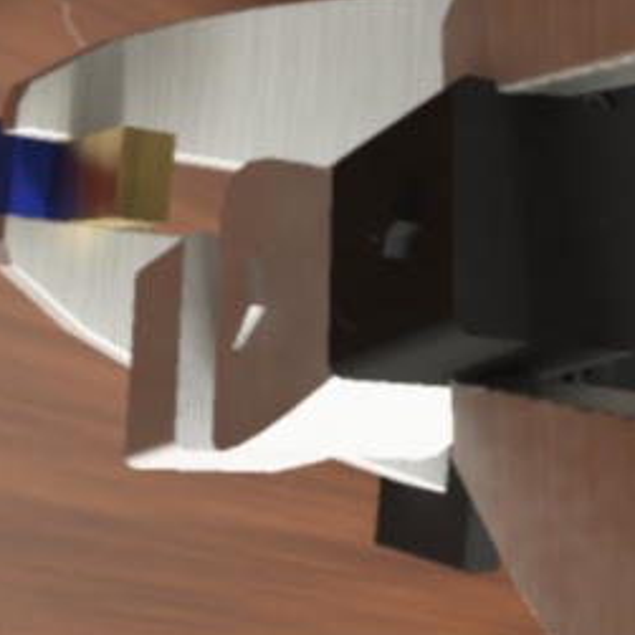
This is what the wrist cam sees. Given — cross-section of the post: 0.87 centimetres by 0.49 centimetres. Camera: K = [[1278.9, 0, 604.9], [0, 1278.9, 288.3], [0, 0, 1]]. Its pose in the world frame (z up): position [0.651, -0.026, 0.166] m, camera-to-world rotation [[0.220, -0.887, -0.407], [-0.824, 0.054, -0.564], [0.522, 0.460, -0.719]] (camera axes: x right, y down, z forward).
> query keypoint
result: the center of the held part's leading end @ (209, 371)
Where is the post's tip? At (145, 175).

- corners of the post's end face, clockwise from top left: (123, 125), (176, 134), (167, 224), (114, 218)
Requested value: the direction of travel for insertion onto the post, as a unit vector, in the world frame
[-0.44, 0.02, -0.90]
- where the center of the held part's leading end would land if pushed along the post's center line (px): (198, 368)
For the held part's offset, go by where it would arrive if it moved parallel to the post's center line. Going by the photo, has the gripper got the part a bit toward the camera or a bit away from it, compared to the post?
A bit away from the camera, 5.9 mm.
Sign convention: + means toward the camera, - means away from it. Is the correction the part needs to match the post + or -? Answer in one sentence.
The correction is +.
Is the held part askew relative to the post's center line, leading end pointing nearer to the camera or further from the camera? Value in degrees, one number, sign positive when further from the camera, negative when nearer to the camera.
0
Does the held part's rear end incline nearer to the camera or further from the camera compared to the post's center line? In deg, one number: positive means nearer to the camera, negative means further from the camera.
0
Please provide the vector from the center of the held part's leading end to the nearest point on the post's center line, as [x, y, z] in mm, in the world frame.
[16.8, 4.1, -8.1]
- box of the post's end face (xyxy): [114, 125, 176, 224]
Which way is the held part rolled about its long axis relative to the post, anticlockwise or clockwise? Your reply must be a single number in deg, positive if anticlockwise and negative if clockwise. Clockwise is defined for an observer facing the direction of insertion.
-1
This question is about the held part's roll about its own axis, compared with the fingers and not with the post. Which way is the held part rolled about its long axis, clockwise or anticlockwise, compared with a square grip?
clockwise
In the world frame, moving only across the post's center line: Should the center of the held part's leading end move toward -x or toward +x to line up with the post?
+x
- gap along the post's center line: 3.1 mm
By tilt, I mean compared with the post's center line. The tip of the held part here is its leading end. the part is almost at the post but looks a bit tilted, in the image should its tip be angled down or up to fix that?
its tip should be angled up.
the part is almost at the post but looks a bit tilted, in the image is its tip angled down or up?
its tip is angled down.
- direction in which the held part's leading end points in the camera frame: [-0.58, 0.20, 0.79]
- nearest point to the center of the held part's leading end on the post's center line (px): (155, 174)
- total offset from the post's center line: 19.0 mm
